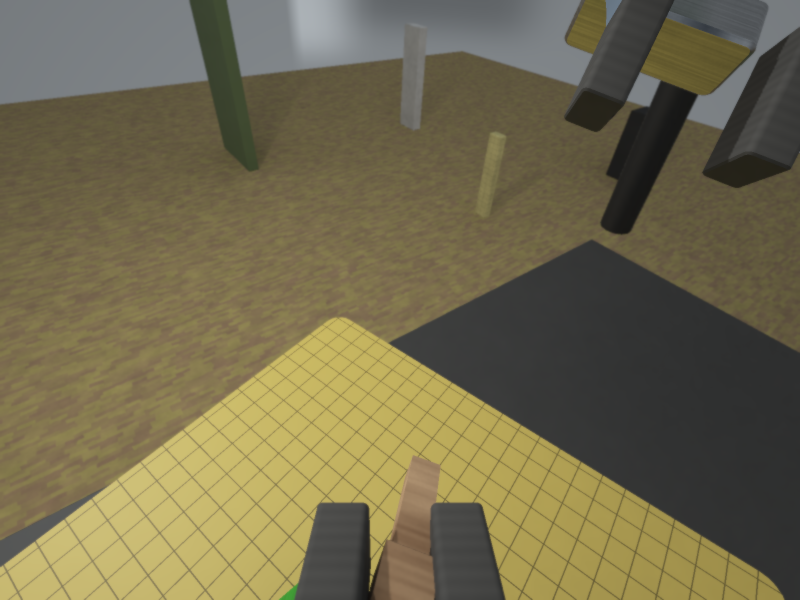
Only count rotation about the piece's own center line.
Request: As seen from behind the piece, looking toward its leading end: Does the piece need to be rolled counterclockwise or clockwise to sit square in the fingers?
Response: counterclockwise

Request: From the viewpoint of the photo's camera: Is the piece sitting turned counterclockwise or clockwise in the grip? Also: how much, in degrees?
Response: clockwise, 16 degrees
